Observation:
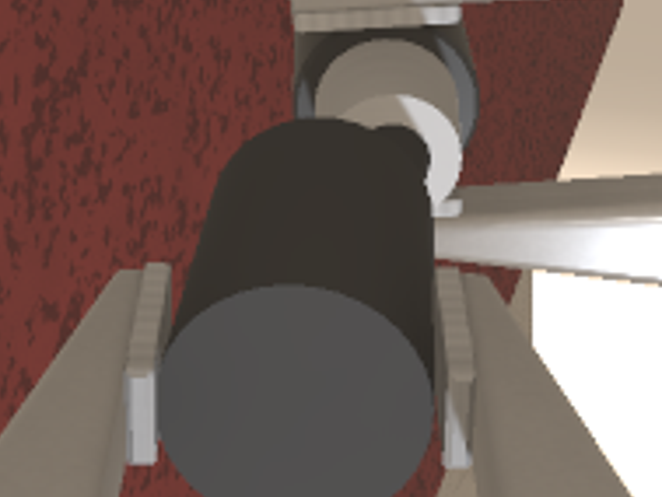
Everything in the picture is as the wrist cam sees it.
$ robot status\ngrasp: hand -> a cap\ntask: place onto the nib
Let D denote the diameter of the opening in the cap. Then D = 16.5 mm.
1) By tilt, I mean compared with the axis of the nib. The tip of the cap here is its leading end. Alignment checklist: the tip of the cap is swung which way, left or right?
right
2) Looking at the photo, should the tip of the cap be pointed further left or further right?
It should be pointed further left.
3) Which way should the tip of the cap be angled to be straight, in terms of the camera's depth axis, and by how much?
Toward the camera, 2°
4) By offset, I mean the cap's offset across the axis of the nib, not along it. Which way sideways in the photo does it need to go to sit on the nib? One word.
right
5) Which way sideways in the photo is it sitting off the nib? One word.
left
